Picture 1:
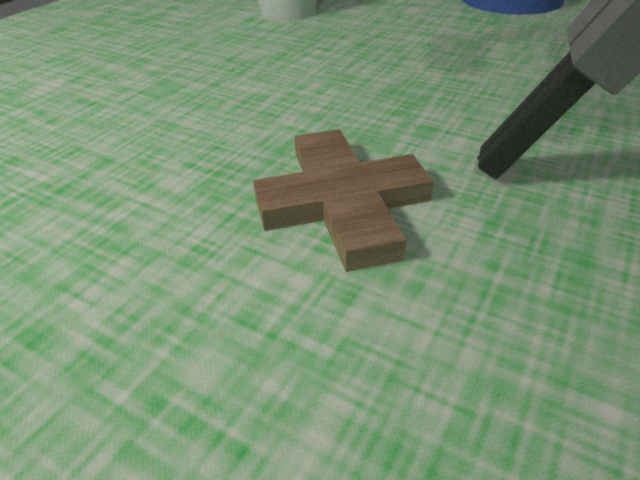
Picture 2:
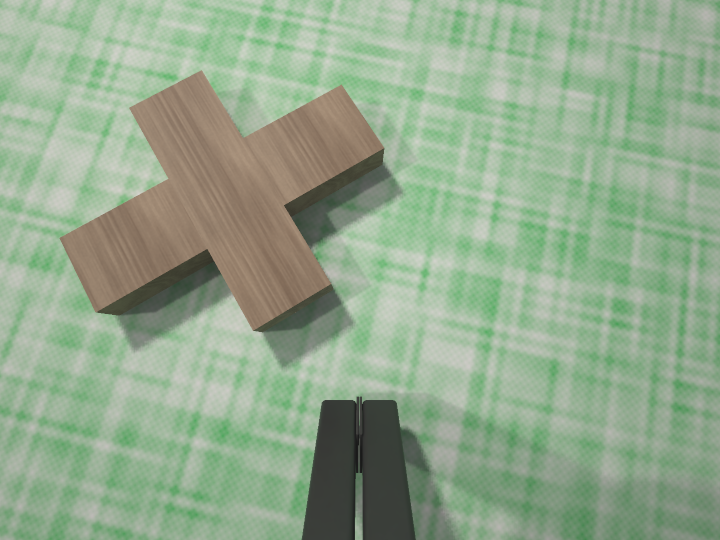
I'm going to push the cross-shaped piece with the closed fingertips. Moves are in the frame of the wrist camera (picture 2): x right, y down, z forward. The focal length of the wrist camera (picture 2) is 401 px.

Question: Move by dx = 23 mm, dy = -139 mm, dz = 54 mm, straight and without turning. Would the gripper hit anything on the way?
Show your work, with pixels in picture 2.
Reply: Path of the gripper's tip: (359, 414) to (415, 27)
Height above the table: 6 mm to -20 mm
After 19 mm, a finger hits the table at (371, 361).
Answer: Yes
